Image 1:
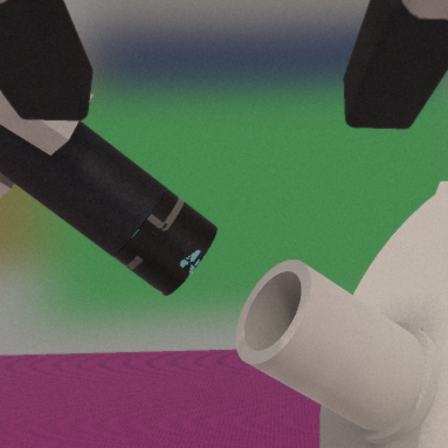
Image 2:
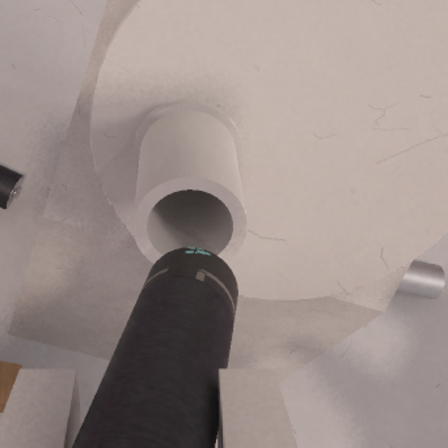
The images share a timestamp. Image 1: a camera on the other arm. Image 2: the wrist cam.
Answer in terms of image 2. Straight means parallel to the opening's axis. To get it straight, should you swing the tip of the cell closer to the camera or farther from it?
closer
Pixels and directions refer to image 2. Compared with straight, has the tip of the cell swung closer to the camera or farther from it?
farther
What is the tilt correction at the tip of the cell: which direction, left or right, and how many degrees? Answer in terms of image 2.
Left, 8°
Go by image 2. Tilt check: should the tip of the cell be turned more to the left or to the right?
left
